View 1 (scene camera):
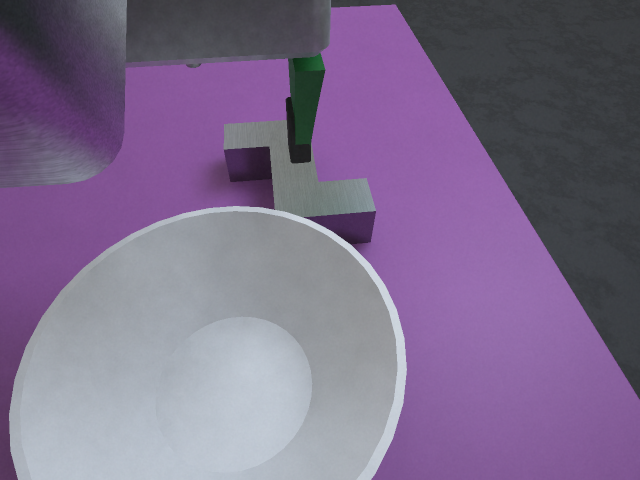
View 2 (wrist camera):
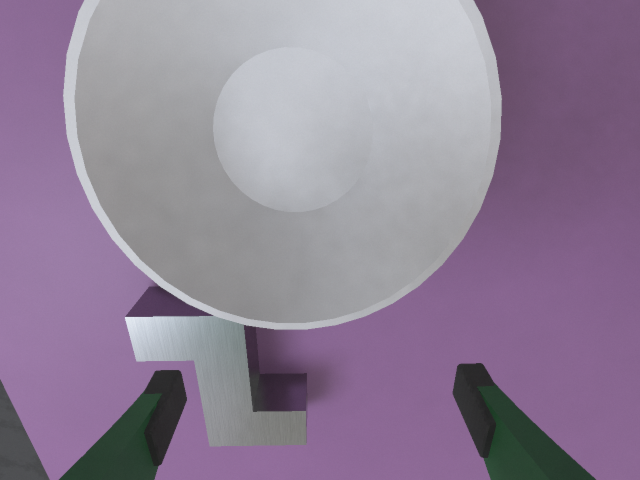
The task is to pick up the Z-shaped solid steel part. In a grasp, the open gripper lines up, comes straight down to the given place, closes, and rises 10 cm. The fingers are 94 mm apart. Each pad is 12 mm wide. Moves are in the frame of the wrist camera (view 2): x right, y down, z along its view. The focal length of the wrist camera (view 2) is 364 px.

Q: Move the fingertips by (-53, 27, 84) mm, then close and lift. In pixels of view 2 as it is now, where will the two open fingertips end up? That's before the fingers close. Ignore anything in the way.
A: (146, 373) and (309, 370)

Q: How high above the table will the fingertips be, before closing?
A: 18 mm

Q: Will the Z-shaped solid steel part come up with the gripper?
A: Yes
